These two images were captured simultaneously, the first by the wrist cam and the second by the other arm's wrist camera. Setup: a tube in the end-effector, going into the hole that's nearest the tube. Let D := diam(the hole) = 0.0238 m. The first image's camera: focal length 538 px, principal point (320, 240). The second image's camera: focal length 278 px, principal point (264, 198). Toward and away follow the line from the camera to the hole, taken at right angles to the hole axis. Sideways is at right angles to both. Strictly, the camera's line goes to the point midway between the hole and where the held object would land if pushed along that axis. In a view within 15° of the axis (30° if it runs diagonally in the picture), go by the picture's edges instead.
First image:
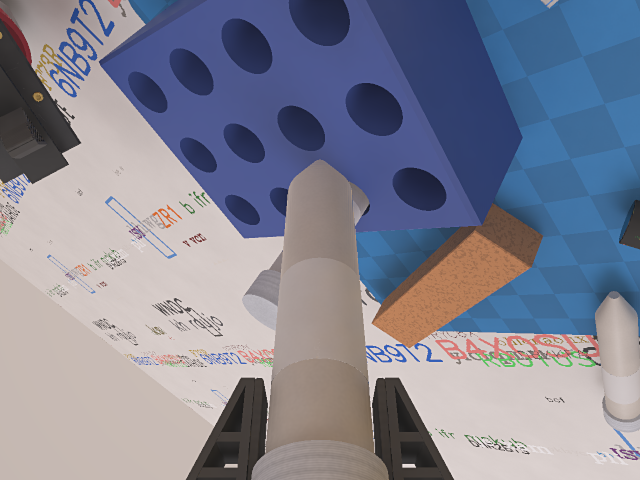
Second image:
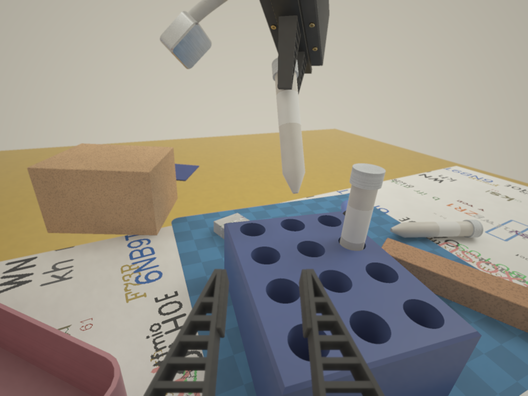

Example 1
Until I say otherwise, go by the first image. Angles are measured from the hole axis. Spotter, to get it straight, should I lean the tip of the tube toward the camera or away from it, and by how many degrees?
Toward the camera, 28°
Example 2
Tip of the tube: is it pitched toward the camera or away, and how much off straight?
Away, 28°
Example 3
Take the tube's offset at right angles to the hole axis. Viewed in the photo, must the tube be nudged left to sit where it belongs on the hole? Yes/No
No
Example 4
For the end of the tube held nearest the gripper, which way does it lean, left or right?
right
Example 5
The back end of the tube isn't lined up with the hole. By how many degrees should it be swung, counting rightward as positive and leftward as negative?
-18°
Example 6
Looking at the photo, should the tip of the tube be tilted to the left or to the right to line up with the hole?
To the right.
